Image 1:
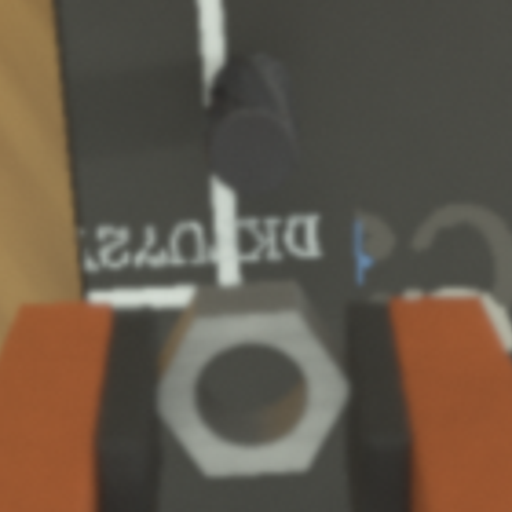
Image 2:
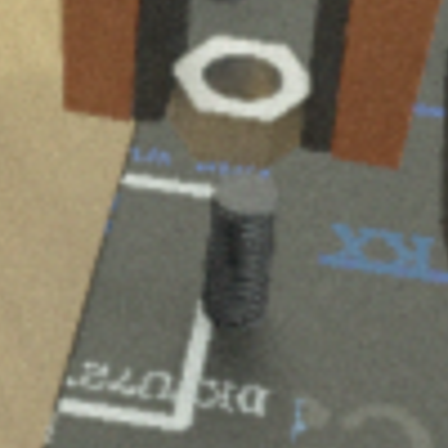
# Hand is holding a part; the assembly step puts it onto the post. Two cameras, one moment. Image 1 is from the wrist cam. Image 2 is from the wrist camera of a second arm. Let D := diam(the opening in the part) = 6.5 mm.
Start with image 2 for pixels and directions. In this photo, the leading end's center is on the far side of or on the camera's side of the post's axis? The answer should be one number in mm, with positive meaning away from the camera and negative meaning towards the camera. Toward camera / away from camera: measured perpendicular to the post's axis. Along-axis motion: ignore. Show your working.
Image 2: leading end at (237, 130), post at (246, 192)
Image 1: leading end at (250, 358), post at (252, 153)
Let g be the gap along the axis, d the offset away from image 2's camera, and s the offset to the right in image 2
s ≈ -1.2 mm
In image 2 it looks 4.7 mm out along the axis: 0.78 g + 0.63 d = 4.7
In image 1 it looks 11.8 mm out along the axis: 0.31 g - 0.94 d - 0.1 s = 11.8
Solving: g = 12.7 mm, d = -8.2 mm
Final answer: -8.2
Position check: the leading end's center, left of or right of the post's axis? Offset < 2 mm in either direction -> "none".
none
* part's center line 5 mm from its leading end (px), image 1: (251, 394)
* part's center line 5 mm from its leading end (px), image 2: (243, 78)
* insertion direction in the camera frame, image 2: [-0.08, 0.82, 0.56]
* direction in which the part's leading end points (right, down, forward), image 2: [-0.09, 0.83, 0.56]
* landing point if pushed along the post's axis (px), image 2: (224, 254)
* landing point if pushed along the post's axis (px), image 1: (249, 277)
